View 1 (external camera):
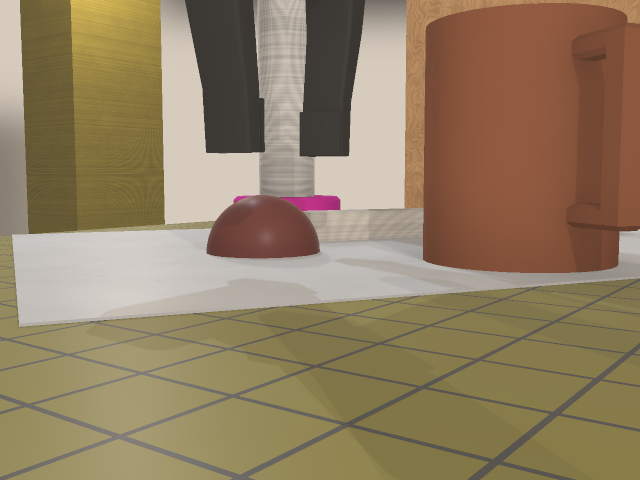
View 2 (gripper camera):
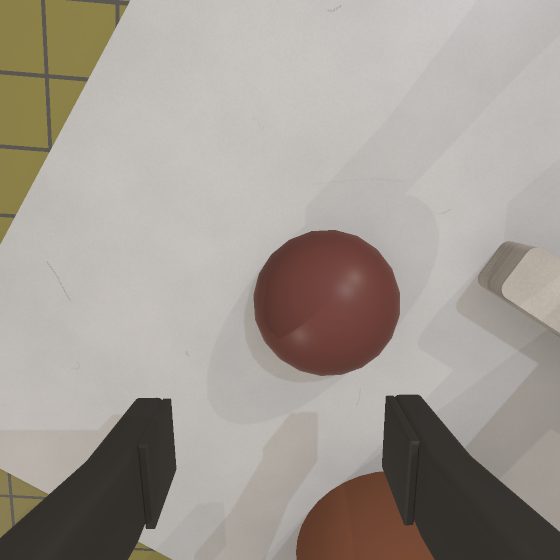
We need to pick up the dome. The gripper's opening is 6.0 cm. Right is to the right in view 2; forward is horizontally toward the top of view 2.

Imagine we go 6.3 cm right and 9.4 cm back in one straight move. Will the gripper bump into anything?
Yes.
